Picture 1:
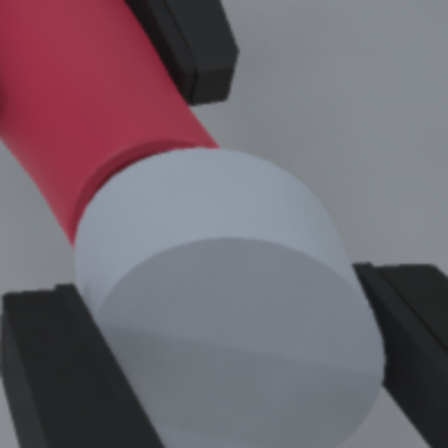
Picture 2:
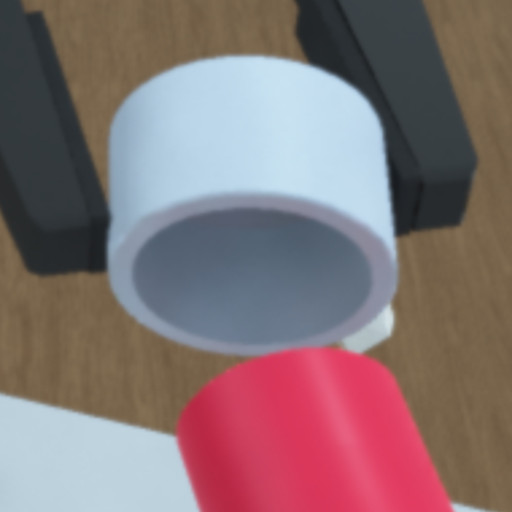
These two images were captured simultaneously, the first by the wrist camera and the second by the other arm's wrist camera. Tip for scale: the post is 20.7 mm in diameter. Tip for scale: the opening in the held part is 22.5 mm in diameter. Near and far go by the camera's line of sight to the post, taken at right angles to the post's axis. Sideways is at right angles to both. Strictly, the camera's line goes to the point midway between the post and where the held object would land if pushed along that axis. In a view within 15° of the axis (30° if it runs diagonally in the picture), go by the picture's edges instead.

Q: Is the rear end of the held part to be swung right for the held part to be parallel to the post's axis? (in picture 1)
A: Yes
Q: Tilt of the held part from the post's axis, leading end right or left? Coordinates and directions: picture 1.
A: Right
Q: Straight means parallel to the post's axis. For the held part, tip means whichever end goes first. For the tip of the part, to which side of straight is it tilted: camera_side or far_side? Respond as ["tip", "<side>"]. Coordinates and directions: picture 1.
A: ["tip", "far_side"]
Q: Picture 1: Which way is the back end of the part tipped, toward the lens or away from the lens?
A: Toward the lens
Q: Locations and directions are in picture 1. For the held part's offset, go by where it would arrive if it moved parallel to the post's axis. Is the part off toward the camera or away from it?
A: toward
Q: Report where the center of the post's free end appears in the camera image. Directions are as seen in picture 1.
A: [157, 214]
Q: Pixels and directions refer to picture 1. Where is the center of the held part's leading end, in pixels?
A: [204, 258]
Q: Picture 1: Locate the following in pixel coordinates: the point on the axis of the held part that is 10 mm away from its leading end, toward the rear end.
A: [221, 313]
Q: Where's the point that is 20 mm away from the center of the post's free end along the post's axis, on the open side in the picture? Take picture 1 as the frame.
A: [233, 327]
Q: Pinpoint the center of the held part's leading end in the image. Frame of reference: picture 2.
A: [250, 278]
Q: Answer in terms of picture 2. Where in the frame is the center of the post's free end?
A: [285, 413]
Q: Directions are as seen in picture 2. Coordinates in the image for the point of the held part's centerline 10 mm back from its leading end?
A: [246, 198]
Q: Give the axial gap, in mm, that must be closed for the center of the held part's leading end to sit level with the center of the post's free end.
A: 13.3 mm
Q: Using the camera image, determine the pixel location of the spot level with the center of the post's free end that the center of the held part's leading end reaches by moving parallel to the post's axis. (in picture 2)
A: [293, 389]
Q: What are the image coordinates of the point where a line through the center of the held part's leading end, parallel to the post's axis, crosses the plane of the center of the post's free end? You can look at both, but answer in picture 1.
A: [155, 187]
